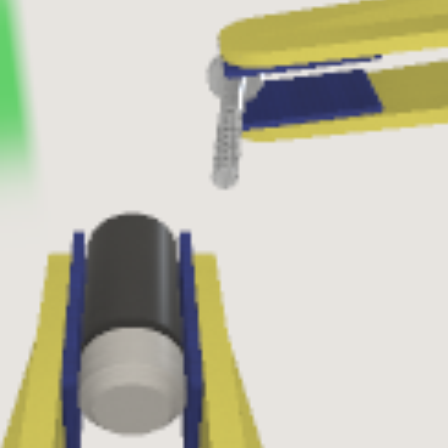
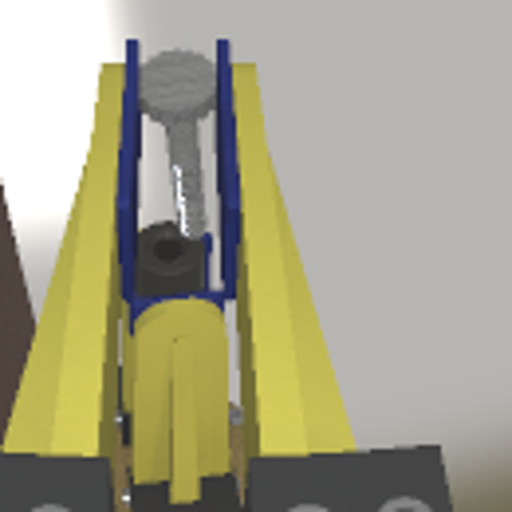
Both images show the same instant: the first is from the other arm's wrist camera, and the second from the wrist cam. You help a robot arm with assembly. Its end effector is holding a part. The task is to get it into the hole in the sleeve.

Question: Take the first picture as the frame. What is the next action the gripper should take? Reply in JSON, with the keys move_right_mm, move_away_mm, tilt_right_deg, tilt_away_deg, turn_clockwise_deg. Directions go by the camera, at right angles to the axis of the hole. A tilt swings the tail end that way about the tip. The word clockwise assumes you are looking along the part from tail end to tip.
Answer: {"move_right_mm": -16.7, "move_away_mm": -3.6, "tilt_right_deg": -9, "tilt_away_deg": 4, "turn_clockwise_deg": 0}
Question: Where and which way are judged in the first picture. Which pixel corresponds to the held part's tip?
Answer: (224, 179)
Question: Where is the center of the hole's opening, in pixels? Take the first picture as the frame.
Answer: (132, 247)
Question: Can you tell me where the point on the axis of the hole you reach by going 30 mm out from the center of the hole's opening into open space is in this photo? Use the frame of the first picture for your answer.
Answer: (132, 151)
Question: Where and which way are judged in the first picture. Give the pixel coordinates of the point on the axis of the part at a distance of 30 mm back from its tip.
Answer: (233, 91)
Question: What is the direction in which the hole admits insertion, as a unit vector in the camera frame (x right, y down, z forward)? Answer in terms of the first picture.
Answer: [0.00, 0.41, -0.91]
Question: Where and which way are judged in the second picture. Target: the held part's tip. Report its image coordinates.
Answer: (192, 227)
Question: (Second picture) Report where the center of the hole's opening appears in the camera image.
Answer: (168, 245)
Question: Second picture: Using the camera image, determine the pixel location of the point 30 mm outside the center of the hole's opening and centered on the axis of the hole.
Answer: (166, 134)
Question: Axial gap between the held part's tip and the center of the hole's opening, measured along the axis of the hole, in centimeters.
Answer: 2.3 cm
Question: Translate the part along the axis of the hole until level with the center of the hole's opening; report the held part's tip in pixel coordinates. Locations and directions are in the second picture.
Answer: (191, 311)
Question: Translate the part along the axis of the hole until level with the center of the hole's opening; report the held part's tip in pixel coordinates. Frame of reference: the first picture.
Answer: (236, 256)
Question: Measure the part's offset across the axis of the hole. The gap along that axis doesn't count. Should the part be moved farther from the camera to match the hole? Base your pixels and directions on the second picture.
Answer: Yes
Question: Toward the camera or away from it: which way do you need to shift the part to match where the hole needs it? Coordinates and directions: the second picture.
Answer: Away
